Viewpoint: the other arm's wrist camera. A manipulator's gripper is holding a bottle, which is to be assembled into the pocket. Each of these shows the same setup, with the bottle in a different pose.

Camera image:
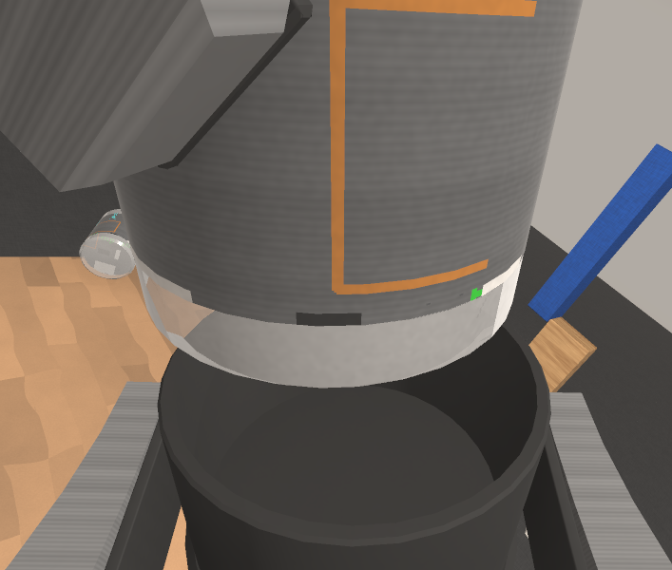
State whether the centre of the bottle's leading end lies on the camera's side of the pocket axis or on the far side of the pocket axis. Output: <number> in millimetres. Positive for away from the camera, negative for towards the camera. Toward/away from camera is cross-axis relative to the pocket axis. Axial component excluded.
-0.7
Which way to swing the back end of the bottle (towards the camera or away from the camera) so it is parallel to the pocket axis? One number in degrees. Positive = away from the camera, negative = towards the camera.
0
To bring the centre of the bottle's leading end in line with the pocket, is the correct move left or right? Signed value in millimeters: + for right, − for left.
3.1
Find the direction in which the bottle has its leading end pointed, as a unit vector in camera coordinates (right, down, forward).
[-0.05, 0.85, 0.52]

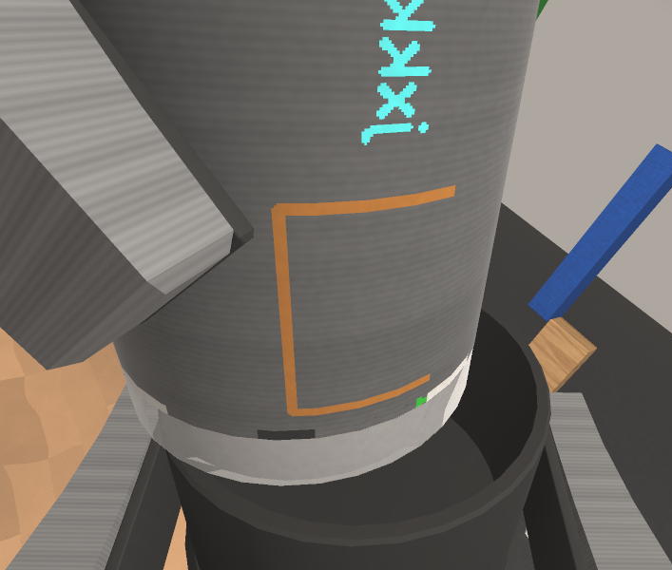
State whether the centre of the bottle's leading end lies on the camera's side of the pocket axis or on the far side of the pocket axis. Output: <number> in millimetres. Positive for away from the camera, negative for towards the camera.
-1.4
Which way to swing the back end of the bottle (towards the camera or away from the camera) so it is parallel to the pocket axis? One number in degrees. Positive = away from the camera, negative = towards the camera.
0
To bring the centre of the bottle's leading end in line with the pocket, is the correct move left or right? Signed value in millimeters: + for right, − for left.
6.8
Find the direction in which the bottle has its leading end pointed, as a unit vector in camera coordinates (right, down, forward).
[-0.05, 0.85, 0.52]

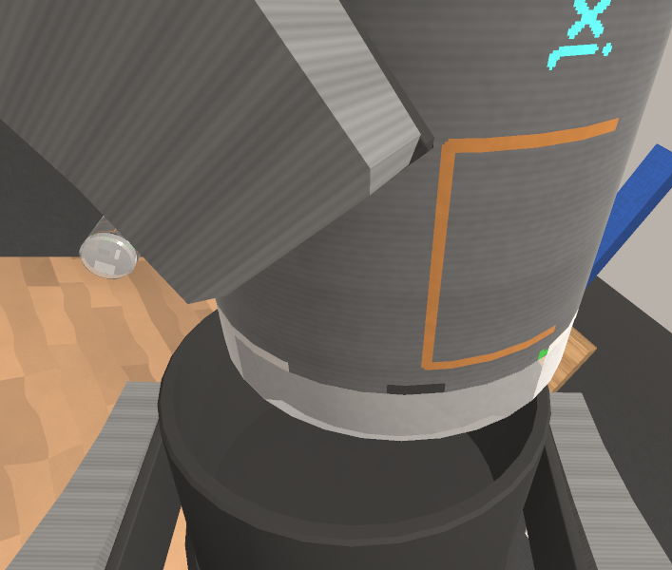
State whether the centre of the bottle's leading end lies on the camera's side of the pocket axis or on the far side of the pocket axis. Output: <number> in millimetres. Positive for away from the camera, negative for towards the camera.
0.0
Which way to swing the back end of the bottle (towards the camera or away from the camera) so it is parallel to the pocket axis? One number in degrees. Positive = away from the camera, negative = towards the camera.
4
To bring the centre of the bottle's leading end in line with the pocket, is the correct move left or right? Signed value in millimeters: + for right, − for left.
-4.2
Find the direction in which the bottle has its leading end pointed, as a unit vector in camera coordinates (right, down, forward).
[-0.02, 0.82, 0.58]

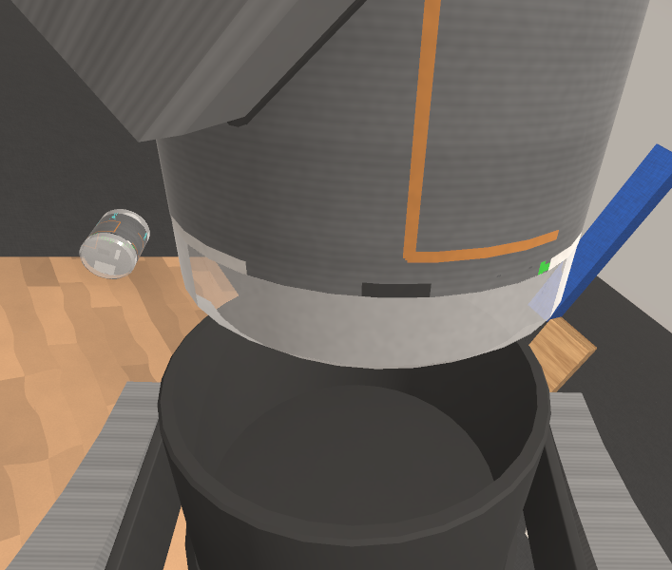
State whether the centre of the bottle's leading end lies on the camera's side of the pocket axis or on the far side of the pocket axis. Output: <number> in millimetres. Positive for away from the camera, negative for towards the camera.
-1.8
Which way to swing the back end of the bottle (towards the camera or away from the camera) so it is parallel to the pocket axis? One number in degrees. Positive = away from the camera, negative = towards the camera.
-1
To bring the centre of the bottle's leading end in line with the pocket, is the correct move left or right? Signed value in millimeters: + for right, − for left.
-1.5
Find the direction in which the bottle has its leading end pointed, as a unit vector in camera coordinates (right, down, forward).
[-0.05, 0.86, 0.51]

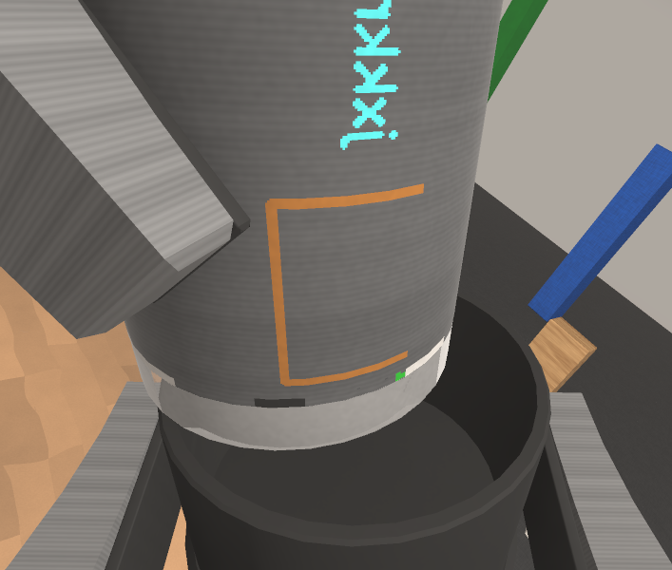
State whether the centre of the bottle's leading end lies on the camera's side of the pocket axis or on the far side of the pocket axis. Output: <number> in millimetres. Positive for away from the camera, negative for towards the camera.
4.2
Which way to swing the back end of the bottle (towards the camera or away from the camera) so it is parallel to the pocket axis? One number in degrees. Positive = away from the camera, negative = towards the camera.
0
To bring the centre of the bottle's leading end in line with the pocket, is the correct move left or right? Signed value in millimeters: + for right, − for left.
8.0
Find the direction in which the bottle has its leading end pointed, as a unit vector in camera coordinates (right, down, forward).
[-0.05, 0.85, 0.52]

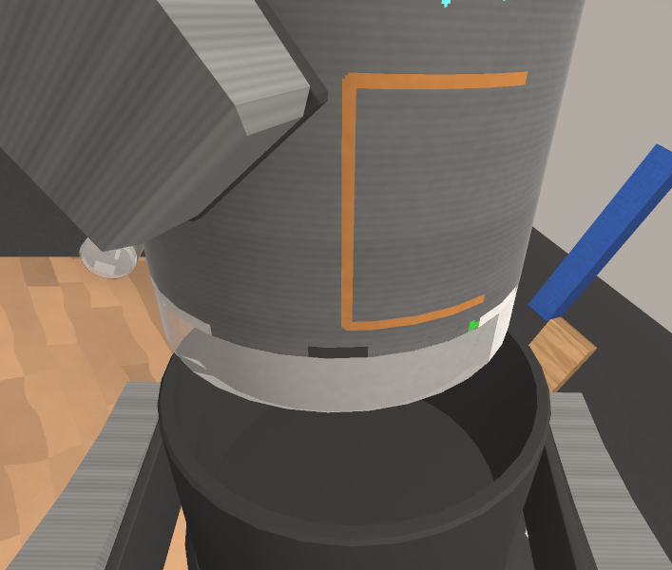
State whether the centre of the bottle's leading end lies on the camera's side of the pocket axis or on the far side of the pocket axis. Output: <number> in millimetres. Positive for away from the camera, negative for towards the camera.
0.3
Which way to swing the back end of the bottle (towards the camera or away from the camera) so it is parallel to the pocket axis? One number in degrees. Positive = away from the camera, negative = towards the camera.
0
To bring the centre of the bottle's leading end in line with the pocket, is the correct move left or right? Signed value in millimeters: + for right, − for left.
2.5
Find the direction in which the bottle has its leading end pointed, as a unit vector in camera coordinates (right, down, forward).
[-0.05, 0.85, 0.52]

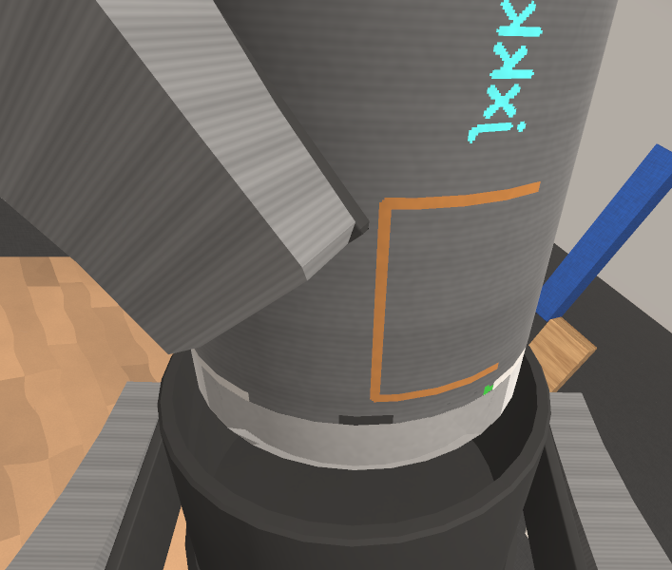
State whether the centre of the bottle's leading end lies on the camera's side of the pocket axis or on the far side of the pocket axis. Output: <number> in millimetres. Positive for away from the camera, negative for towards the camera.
0.0
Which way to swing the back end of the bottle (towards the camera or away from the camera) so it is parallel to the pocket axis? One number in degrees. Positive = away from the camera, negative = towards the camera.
0
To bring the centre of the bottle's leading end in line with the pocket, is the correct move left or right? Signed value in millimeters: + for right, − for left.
0.0
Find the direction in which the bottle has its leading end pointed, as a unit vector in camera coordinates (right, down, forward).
[-0.05, 0.85, 0.52]

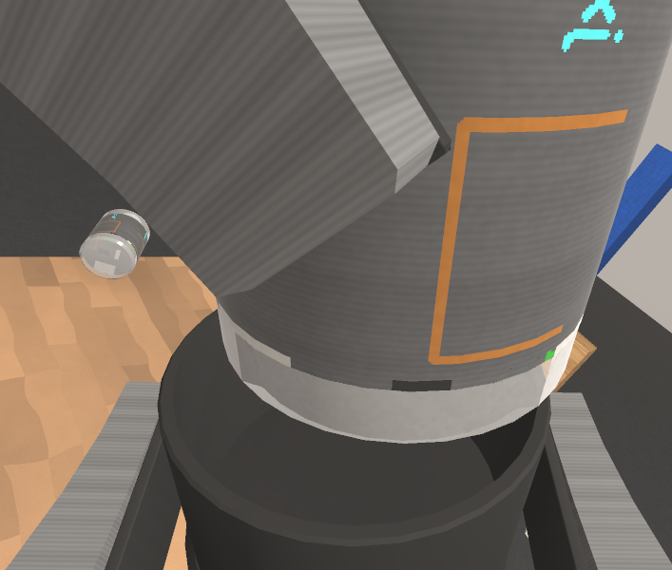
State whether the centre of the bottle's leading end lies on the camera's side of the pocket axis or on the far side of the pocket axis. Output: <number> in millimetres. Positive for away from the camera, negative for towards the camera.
-1.2
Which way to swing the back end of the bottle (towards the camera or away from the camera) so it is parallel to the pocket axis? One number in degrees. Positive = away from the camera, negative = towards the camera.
0
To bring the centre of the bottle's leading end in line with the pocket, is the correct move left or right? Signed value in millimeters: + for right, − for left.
-4.4
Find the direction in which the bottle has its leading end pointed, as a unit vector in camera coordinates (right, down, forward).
[-0.04, 0.85, 0.52]
